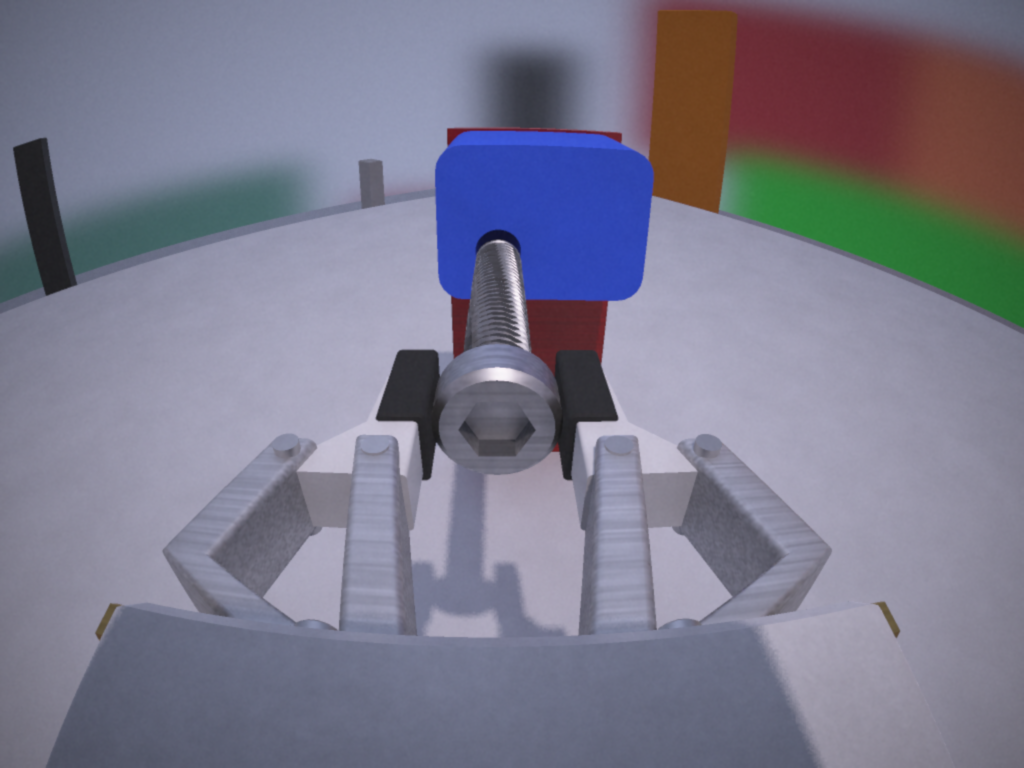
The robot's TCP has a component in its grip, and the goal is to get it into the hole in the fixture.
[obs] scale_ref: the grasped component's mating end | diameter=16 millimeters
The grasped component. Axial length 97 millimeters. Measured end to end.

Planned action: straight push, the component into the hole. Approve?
Yes. It's lined up and straight, so guide it straight in.
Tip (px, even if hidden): (498, 260)
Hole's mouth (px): (498, 251)
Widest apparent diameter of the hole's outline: 46 px
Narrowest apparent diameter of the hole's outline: 43 px
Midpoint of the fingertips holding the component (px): (497, 380)
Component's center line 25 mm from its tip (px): (498, 286)
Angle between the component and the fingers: 0.1°
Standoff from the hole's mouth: 11.1 mm
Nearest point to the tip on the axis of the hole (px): (498, 260)
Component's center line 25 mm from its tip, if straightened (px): (498, 286)
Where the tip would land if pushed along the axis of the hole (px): (498, 251)
